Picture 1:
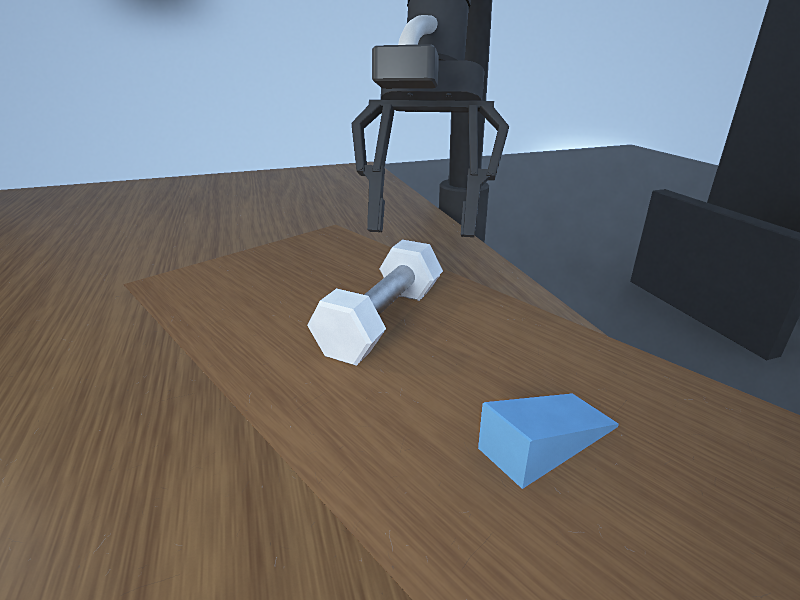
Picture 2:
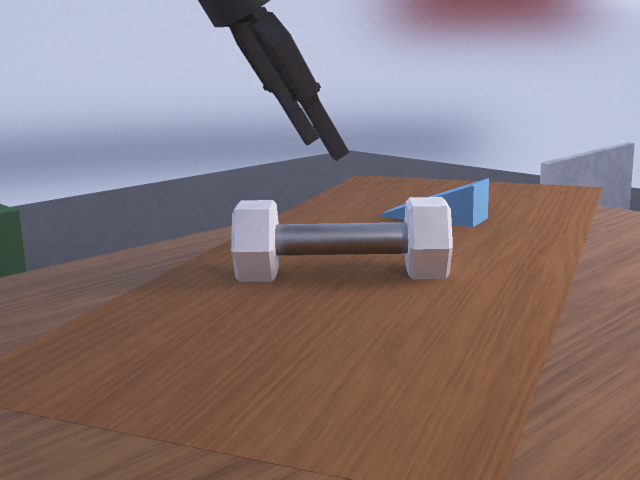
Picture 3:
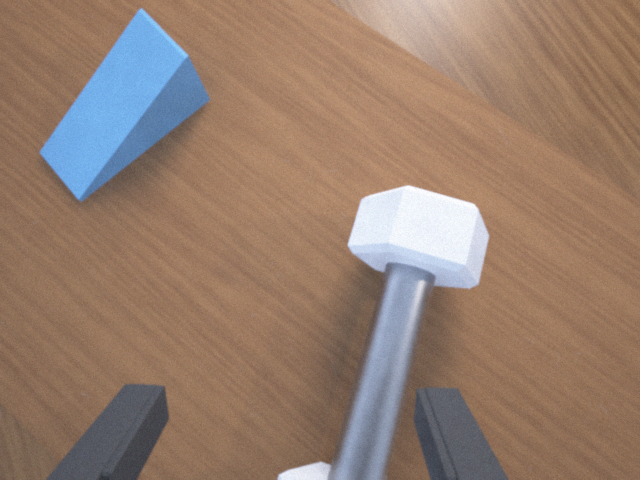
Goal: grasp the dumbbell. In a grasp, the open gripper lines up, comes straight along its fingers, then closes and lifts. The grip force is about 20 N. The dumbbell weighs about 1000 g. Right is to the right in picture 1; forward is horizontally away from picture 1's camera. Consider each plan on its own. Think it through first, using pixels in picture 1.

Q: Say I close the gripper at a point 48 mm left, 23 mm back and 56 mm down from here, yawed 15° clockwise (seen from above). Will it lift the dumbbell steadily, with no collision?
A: Open fingertips: (334, 293) and (403, 308)
Their height above the table: 37 mm
Way in: clear.
The fingers overlap it by 6 mm from their tips.
They meet a corner or a slope.
That's too steep for friction to hold.
Answer: No

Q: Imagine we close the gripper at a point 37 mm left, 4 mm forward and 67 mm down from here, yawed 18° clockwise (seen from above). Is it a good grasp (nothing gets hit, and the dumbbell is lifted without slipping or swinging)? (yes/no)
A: Open fingertips: (350, 289) and (414, 305)
Their height above the table: 26 mm
Way in: clear.
The fingers overlap it by 19 mm from their tips.
Width at the pads: 23 mm
Once gripped, the pads press on it head-on.
Weight: about 1000 g
Center of mass: (382, 295)
The pads can hold that.
Answer: yes
